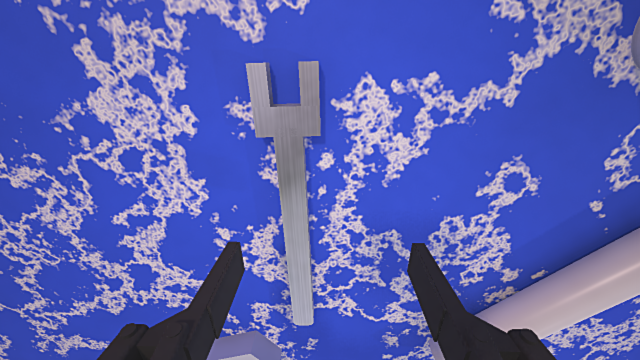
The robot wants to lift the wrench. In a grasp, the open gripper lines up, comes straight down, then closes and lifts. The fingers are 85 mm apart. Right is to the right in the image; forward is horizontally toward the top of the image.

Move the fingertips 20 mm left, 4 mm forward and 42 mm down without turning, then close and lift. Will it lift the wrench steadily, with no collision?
Yes.

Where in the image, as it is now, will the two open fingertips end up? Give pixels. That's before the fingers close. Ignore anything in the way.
[230, 207] and [360, 207]
